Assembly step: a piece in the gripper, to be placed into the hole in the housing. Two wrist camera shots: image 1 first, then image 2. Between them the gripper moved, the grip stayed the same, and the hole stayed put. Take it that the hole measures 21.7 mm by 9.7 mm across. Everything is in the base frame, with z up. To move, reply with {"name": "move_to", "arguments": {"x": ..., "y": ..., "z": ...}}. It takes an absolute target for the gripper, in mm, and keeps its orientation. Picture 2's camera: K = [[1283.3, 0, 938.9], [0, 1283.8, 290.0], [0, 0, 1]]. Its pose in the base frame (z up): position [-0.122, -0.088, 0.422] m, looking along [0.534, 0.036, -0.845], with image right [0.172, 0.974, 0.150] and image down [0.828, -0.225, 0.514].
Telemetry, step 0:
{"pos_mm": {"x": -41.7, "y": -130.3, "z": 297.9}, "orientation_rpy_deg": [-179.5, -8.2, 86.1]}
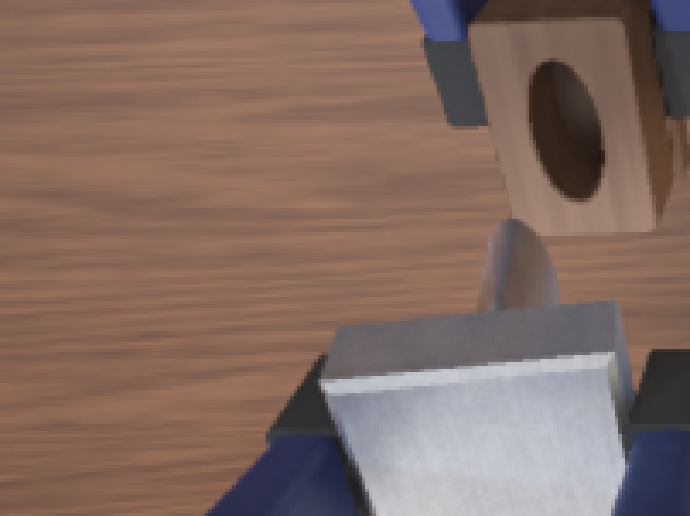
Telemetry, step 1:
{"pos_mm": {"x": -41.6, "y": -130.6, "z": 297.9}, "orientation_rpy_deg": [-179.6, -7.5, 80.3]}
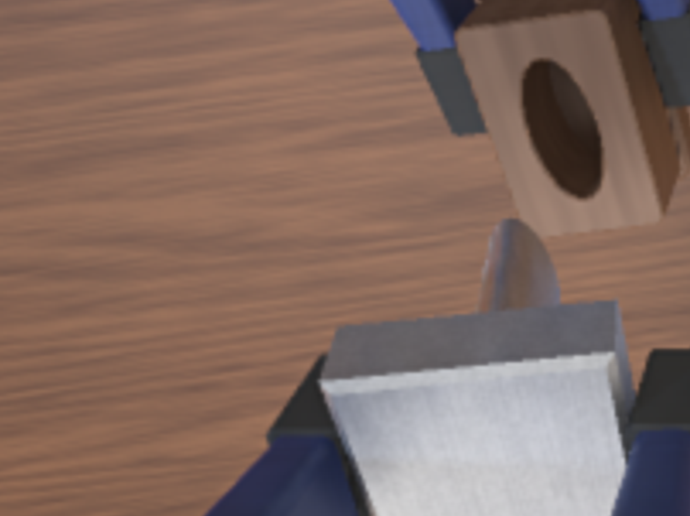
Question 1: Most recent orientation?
[-179.6, -7.5, 80.3]
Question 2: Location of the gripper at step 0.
{"x": -41.7, "y": -130.3, "z": 297.9}
